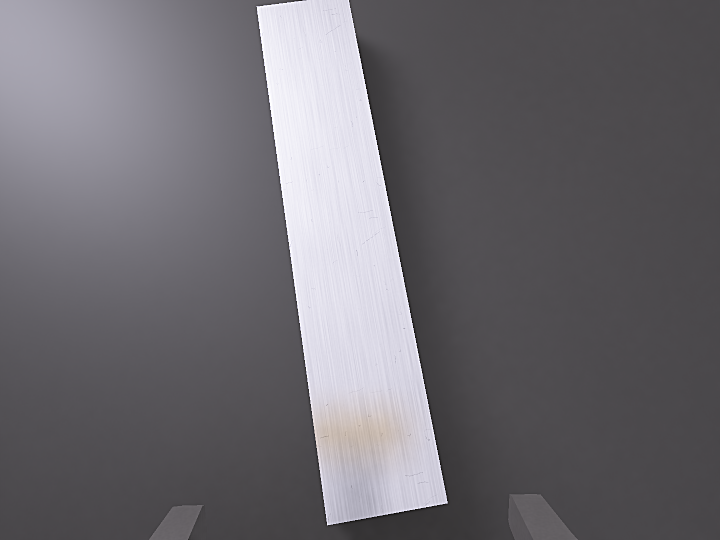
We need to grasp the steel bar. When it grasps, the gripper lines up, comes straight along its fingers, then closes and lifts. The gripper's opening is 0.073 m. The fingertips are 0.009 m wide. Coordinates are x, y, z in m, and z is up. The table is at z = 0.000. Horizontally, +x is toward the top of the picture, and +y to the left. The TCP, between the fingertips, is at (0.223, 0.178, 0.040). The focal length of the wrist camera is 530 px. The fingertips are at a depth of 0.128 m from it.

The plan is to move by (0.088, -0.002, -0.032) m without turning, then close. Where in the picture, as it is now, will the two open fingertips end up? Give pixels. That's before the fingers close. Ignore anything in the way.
(257, 222) and (469, 217)

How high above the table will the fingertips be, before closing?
0.009 m

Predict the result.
It's held firmly, and lifts cleanly.
